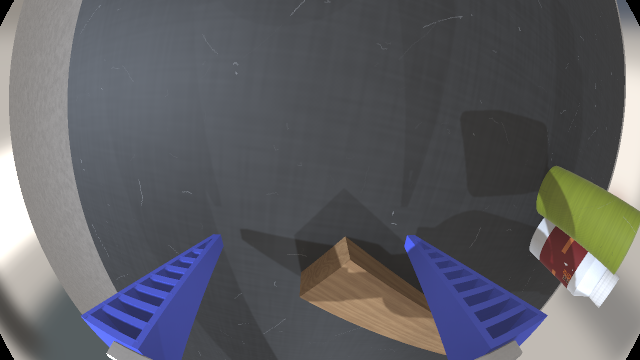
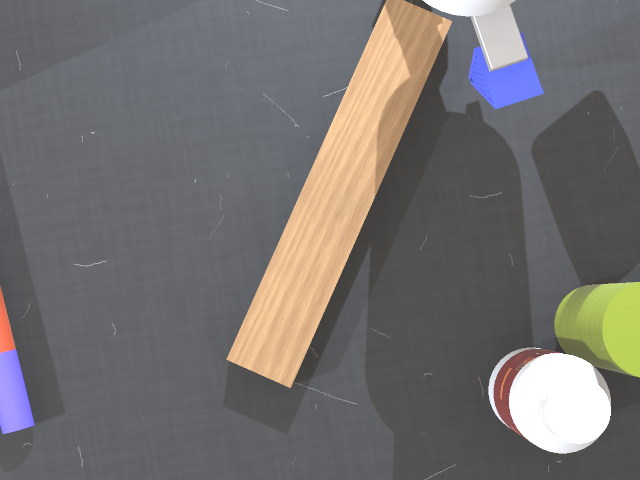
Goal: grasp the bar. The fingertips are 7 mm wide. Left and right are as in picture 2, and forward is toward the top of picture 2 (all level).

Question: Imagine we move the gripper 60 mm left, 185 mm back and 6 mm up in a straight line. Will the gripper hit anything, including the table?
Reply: Yes
